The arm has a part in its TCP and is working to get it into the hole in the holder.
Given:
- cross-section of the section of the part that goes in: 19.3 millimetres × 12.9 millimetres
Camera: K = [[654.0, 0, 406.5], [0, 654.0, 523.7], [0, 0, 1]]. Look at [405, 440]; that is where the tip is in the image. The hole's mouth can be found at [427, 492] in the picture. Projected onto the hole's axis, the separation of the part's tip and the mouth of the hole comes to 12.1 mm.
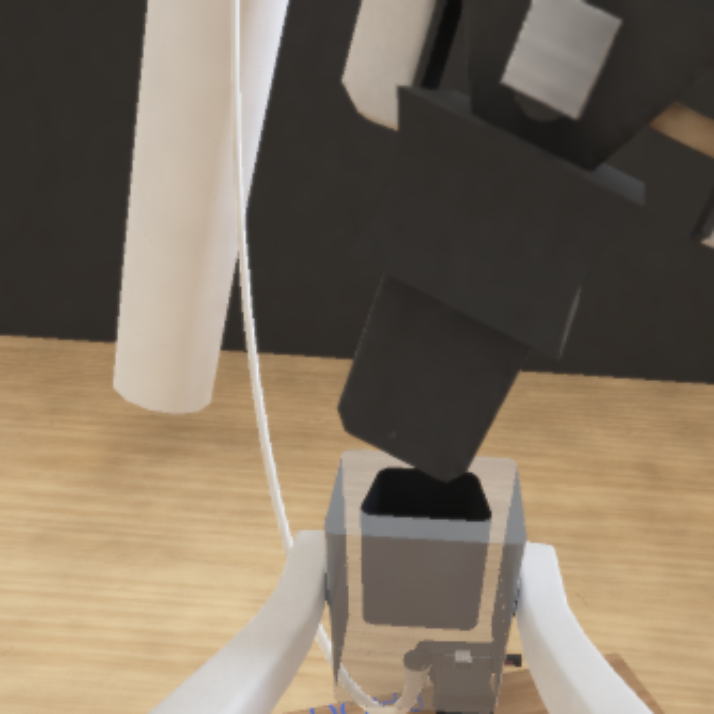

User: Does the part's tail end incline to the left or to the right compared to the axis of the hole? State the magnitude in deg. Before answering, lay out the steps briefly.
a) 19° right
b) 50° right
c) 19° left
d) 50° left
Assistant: Tip at [405, 440]
30 mm back along its center line: [497, 230]
If it were straight, that would be at [412, 210]
The difference has a component of 86.4 px to the right
At about 8.79 px/mm, that's 86.4 / 8.79 = 9.8 mm
Its tail end leans asin(9.8 / 30) = 19° that way, so its tip points to the left
Answer: a

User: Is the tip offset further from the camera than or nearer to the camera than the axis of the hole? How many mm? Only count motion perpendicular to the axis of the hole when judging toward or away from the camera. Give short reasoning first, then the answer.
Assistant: Tip at [405, 440], hole at [427, 492]
Gap along the axis ≈ 12.1 mm
Pushed straight in, it lands at [403, 509]
Its miss has a component of 17.6 px nearer to the camera
Scale that way ≈ 3.77 px/mm
Offset = 17.6 / 3.77 = 4.7 mm
Answer: 4.7 mm nearer

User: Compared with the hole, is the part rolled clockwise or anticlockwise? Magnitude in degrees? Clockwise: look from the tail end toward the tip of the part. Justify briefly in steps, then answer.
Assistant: Across its tip, its midline runs from [355, 415] to [455, 466]
Matched to the hole, that would run from [352, 421] to [457, 459]
So it's rolled about 15° clockwise
Answer: 15° clockwise
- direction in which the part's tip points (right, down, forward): [-0.35, 0.73, 0.59]
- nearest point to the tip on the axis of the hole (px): [431, 425]
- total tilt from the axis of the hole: 19°
